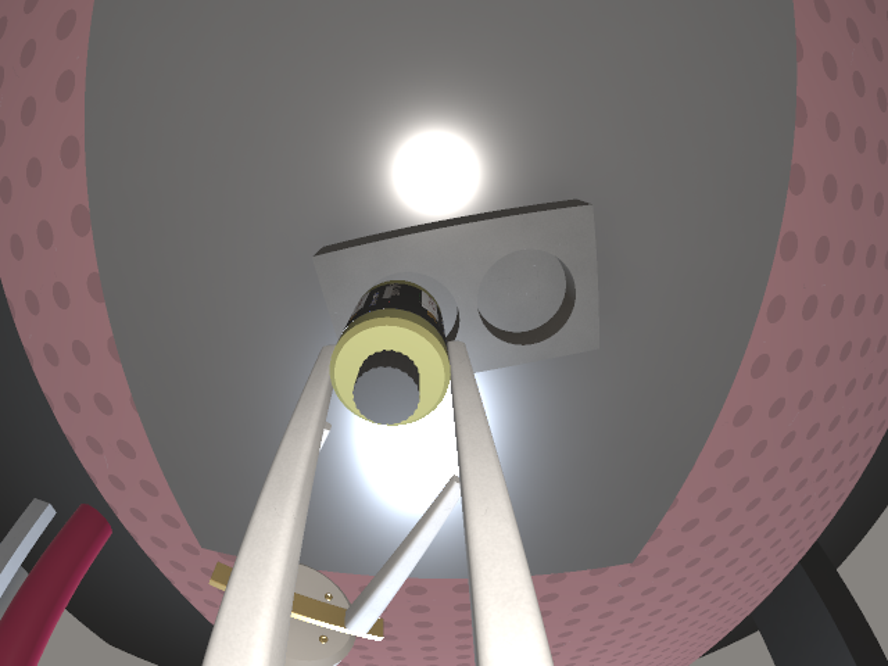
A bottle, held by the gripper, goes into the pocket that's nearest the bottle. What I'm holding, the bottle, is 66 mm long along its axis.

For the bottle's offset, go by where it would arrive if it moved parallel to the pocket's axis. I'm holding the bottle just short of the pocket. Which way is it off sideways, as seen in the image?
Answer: Left.
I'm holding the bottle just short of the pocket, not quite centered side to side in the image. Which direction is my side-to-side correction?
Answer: Rightward.
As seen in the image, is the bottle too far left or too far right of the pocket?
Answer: Too far left
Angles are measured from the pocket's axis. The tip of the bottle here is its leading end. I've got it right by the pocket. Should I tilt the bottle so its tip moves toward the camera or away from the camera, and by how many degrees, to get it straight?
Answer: Tip toward the camera, 5°
